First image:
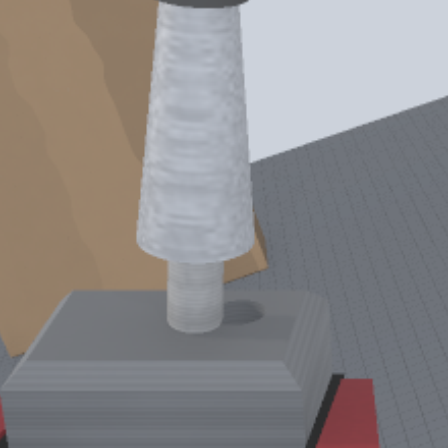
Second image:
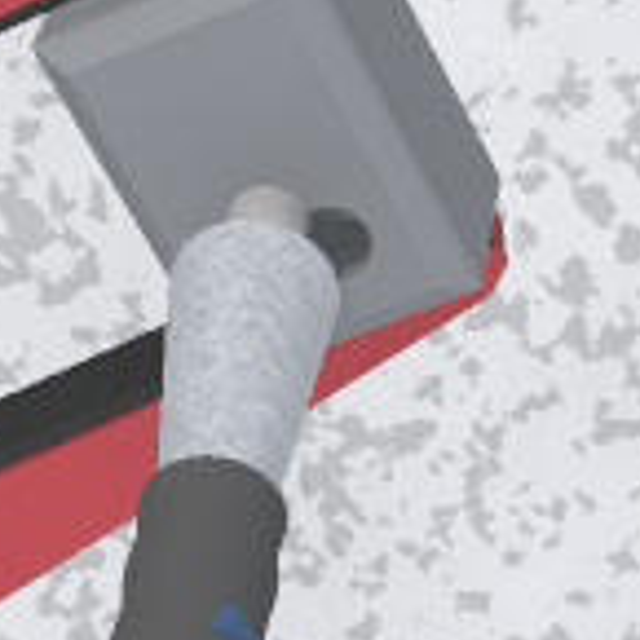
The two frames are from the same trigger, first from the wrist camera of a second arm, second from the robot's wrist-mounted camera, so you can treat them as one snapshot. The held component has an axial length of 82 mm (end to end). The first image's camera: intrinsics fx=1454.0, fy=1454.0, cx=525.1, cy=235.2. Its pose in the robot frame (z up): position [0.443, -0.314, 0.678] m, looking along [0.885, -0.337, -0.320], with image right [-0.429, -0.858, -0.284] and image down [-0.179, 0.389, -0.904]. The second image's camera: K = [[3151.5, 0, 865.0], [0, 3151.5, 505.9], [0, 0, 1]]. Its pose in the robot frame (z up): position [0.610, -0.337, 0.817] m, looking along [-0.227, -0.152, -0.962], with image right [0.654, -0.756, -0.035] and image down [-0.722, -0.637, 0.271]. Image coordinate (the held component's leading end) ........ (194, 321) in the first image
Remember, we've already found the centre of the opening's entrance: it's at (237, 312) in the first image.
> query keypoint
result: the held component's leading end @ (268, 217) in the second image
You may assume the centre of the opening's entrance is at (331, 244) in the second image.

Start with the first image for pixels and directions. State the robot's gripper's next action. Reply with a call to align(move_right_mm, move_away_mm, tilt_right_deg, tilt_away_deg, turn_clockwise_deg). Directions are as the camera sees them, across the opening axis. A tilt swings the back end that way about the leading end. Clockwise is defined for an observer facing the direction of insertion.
align(3.5, 1.6, -6, 2, 0)
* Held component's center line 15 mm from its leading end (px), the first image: (197, 149)
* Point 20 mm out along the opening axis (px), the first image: (218, 81)
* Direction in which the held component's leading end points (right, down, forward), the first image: [-0.10, 0.91, 0.40]
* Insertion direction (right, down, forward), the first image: [0.00, 0.92, 0.39]
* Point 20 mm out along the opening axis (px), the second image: (283, 423)
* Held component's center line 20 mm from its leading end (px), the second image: (229, 427)
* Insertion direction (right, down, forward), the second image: [-0.02, -0.53, 0.85]
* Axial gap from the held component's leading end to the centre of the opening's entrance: 0.4 mm
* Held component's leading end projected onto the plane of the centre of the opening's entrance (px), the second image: (269, 214)
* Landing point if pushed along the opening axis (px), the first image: (195, 325)

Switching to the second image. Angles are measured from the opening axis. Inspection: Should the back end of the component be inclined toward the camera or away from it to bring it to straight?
The back end should be inclined 5° toward the camera.

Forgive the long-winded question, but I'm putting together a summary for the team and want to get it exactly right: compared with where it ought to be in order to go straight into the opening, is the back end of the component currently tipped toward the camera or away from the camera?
Away
